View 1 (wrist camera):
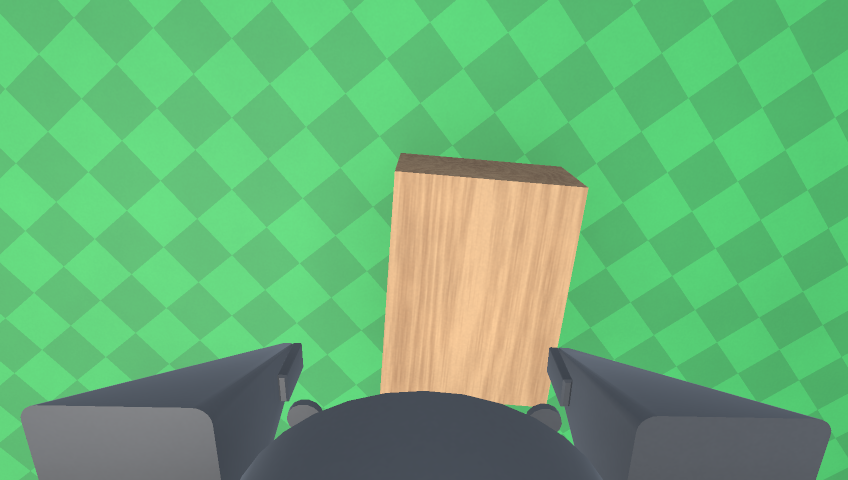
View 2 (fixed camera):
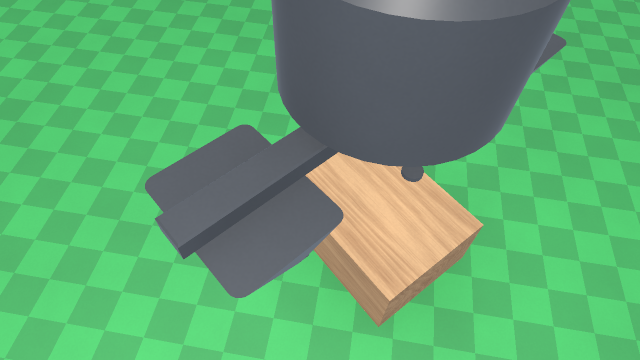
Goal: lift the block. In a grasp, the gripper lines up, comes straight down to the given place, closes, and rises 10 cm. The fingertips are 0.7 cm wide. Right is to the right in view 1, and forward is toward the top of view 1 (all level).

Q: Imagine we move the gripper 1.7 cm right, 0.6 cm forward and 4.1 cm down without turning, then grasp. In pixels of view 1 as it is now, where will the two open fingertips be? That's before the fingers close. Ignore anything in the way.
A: [382, 269] and [572, 272]

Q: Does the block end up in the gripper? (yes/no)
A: yes

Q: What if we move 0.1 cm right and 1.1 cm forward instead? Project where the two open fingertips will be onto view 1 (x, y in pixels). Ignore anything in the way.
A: [301, 315] and [553, 319]

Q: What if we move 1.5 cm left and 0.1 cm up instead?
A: [241, 357] and [488, 361]

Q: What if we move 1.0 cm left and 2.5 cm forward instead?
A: [252, 264] and [513, 268]

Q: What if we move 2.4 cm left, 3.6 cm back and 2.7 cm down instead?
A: [258, 407] and [448, 410]

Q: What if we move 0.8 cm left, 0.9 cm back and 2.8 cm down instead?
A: [302, 331] and [501, 334]

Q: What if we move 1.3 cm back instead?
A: [306, 398] and [543, 402]
